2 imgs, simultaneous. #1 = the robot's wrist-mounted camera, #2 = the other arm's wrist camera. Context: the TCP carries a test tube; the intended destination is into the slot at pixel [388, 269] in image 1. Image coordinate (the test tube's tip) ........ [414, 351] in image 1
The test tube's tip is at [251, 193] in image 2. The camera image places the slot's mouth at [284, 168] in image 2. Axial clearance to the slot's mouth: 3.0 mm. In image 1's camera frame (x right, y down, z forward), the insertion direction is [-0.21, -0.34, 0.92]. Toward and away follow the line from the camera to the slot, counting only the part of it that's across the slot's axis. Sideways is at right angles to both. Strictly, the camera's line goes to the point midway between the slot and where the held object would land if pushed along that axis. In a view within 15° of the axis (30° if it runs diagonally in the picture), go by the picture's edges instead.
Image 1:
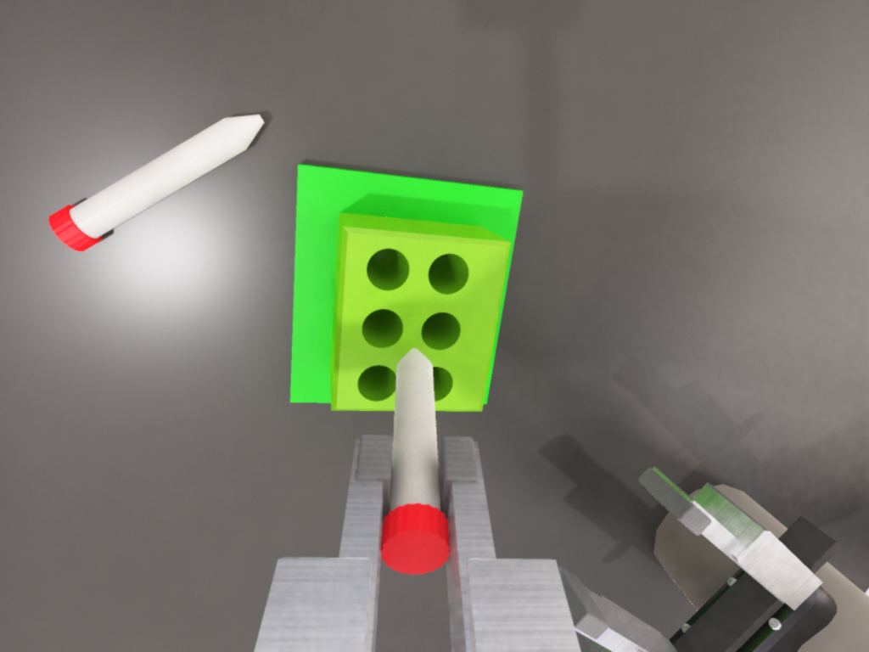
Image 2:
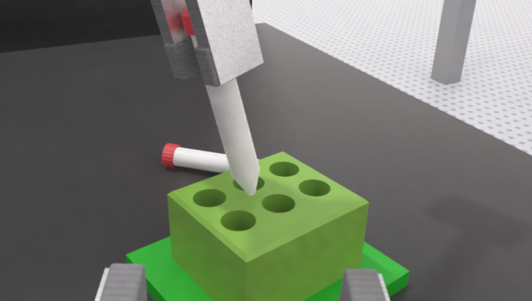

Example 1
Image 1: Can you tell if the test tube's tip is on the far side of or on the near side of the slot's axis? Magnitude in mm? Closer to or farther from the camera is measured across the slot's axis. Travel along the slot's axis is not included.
33.4 mm to the far side
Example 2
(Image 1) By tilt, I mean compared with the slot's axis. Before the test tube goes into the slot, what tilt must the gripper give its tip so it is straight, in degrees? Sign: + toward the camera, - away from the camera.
-5°
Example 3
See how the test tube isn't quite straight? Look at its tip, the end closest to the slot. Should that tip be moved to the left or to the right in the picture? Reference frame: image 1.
Left
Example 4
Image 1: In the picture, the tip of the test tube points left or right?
right
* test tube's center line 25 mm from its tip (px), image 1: [414, 390]
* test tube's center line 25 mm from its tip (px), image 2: [239, 148]
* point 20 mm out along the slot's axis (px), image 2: [285, 134]
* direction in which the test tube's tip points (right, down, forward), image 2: [0.22, 0.86, 0.46]
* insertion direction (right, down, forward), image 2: [-0.02, 0.88, 0.47]
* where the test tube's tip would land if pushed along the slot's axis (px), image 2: [251, 199]
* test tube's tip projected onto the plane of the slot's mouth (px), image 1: [413, 348]
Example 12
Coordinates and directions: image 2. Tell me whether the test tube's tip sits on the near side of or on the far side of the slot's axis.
near side
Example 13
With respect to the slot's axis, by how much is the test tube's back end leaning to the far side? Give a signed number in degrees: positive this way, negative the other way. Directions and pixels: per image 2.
0
